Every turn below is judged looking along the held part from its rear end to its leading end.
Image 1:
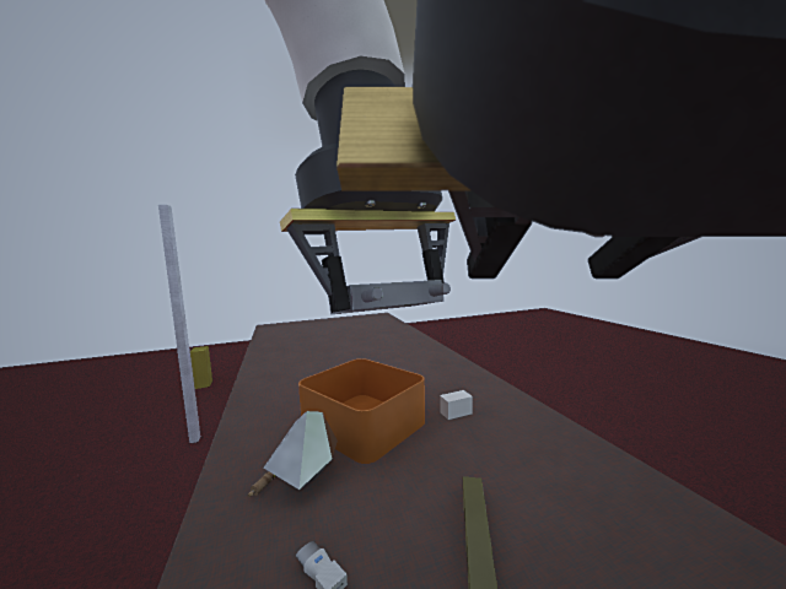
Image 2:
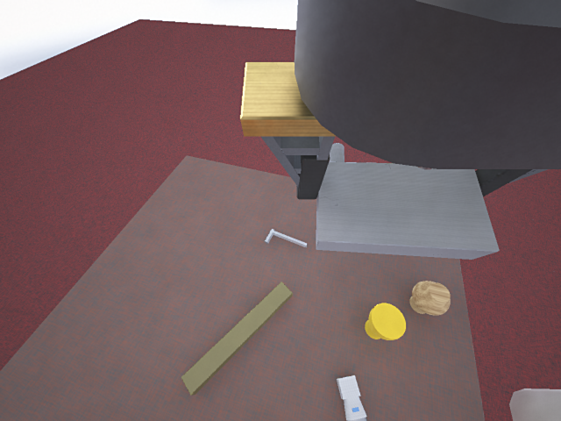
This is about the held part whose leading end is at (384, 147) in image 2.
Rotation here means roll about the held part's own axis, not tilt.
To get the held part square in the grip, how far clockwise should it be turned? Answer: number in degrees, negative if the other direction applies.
4.6

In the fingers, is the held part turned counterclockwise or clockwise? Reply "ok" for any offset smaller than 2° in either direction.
counterclockwise
